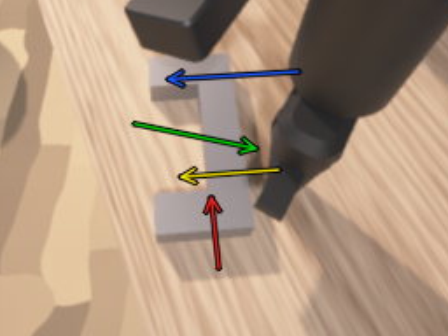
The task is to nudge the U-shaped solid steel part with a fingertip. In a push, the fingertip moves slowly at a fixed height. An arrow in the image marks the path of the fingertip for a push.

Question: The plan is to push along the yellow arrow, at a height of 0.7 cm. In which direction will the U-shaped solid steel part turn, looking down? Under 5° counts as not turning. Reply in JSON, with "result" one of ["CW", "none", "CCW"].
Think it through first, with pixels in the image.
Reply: The push goes from (279, 169) to (181, 176).
In the image, it goes mostly left.
The center of mass is at (205, 139).
The push's line passes below the center of mass.
Pushing left, below the center of mass, turns it clockwise.
Answer: {"result": "CW"}
